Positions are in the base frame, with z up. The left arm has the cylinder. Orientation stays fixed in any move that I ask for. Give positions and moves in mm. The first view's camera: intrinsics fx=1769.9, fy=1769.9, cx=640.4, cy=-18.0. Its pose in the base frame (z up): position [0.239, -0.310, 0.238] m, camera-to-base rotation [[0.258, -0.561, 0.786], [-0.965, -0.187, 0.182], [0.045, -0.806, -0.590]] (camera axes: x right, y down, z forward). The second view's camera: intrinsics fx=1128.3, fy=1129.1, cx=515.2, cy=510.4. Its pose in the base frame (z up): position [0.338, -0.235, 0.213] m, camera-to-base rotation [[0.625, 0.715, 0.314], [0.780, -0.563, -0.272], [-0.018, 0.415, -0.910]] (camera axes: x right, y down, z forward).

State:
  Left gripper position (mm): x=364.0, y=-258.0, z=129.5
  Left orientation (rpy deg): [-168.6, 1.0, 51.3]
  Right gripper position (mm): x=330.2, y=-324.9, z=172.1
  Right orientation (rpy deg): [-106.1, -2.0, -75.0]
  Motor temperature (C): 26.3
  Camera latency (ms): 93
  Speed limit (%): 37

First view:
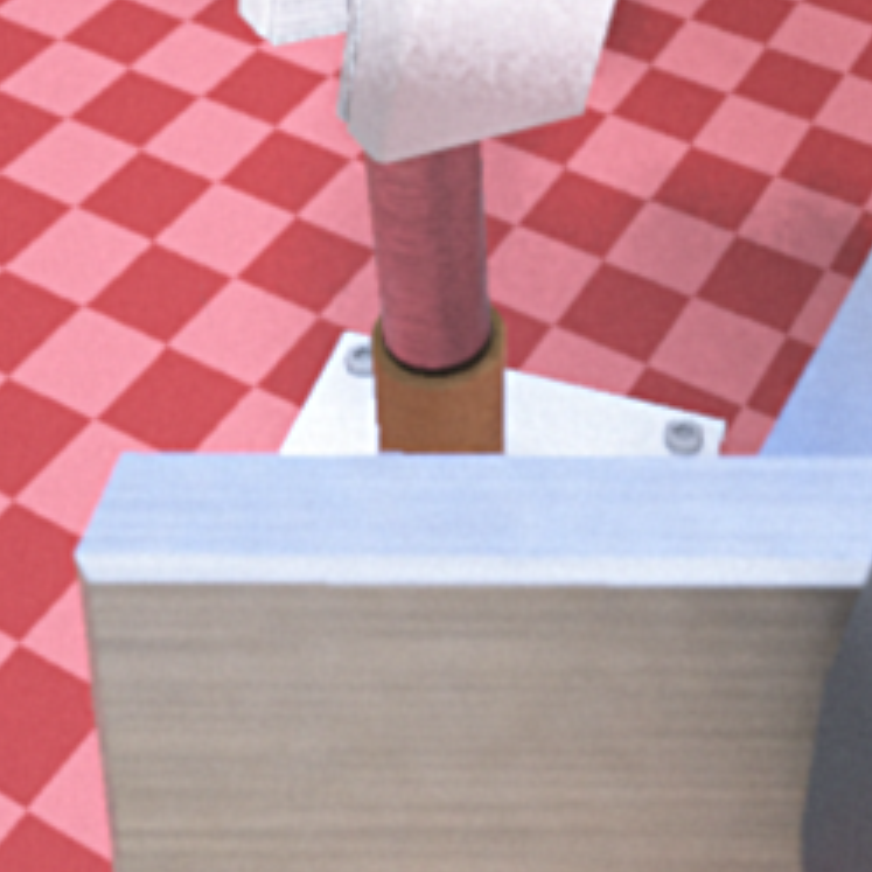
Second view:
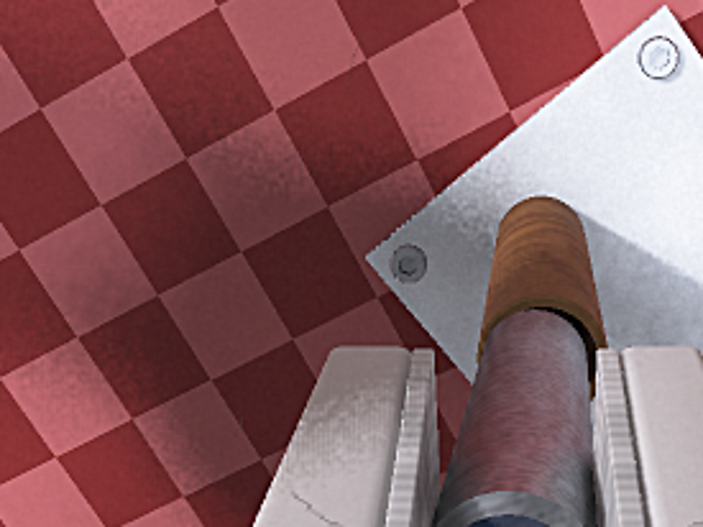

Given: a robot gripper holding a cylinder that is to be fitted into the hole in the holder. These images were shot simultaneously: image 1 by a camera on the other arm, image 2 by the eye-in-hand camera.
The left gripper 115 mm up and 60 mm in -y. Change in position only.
x=0.0, y=-60.0, z=115.0
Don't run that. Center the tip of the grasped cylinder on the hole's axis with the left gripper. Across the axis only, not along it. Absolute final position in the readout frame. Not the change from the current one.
x=365.1, y=-257.7, z=129.5
